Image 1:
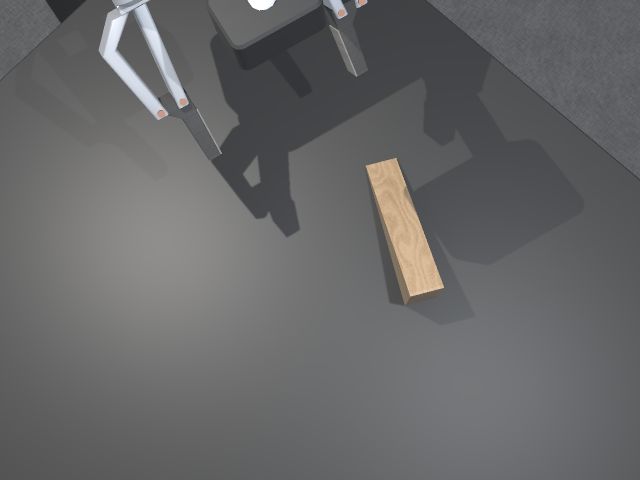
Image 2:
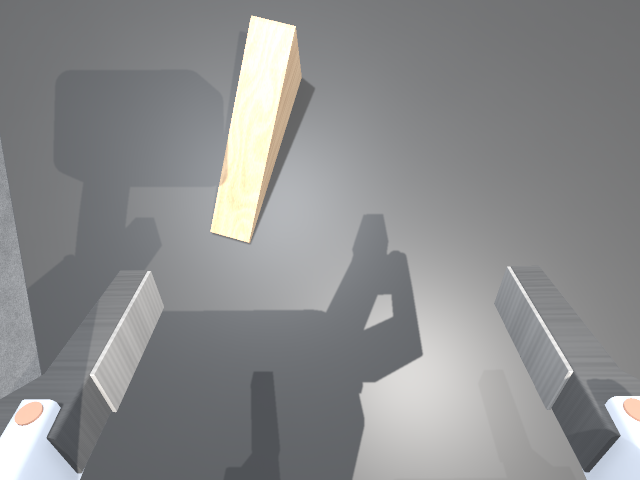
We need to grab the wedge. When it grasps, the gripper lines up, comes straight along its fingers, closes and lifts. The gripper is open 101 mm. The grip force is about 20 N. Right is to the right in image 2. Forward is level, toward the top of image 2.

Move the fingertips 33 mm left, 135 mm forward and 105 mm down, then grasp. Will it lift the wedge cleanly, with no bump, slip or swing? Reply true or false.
true

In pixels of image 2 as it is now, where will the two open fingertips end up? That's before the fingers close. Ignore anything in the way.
[191, 75] and [354, 71]
